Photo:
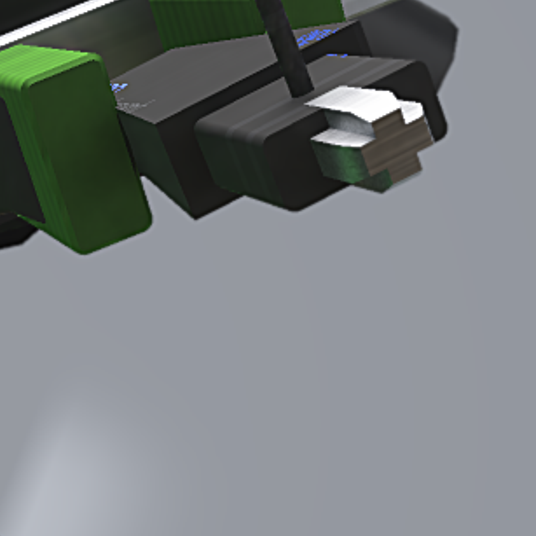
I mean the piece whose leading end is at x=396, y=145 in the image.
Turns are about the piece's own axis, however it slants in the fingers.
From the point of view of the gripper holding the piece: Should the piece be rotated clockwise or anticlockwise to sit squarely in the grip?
Anticlockwise
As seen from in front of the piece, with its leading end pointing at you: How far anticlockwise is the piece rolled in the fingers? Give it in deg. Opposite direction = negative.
5
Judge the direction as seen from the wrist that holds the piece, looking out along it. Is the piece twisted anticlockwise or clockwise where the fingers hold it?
Clockwise
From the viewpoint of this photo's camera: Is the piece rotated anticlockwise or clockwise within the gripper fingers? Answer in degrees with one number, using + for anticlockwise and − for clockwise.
5
